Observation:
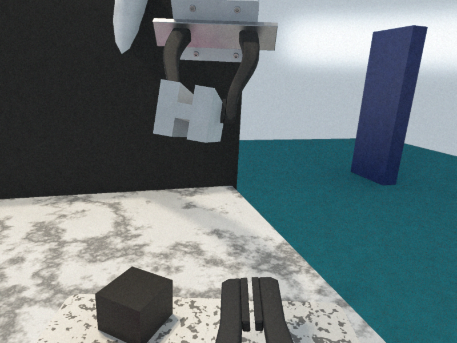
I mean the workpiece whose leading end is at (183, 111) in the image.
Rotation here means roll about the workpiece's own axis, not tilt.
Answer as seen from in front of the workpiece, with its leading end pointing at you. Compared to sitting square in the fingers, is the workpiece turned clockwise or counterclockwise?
clockwise
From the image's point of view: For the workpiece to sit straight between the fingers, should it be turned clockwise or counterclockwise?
counterclockwise
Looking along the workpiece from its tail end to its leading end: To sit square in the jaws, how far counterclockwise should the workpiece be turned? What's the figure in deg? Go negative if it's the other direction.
-7
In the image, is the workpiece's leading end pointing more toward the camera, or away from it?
toward
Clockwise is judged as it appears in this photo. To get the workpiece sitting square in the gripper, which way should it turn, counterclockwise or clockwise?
counterclockwise
